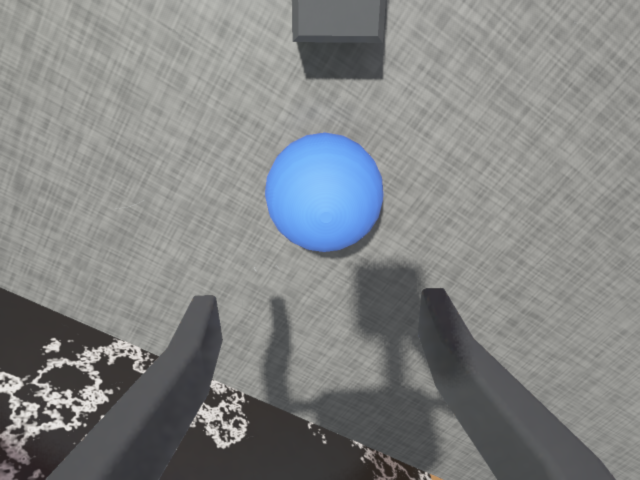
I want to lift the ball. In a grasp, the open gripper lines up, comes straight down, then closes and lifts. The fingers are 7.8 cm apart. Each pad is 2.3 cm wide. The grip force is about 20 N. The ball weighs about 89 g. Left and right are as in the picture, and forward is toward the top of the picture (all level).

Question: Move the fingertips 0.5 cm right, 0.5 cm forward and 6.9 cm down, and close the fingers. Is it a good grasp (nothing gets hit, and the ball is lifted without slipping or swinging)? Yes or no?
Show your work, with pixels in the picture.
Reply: Open fingertips: (251, 229) and (401, 225)
Their height above the table: 5.8 cm
Way in: clear.
The fingers overlap it by 0.8 cm from their tips.
They meet a corner or a slope.
That's too steep for friction to hold.
Answer: No

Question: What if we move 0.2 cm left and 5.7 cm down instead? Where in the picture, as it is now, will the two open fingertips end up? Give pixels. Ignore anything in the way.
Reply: (235, 250) and (390, 245)

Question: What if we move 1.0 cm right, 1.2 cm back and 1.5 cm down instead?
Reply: (250, 320) and (431, 314)
